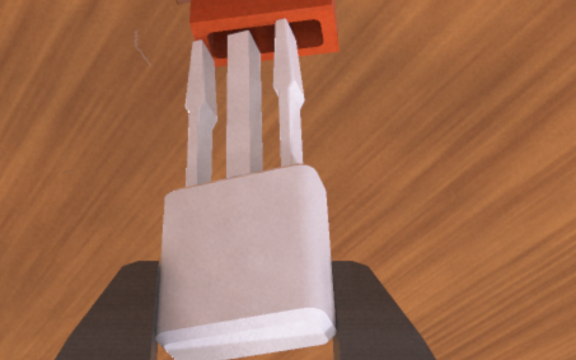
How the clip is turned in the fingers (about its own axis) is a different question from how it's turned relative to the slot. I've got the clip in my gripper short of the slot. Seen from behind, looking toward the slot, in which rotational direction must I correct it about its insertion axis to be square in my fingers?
Clockwise

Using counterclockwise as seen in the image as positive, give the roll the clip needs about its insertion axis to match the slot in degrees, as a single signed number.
-9.1

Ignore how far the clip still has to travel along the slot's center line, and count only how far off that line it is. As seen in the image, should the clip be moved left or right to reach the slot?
Right
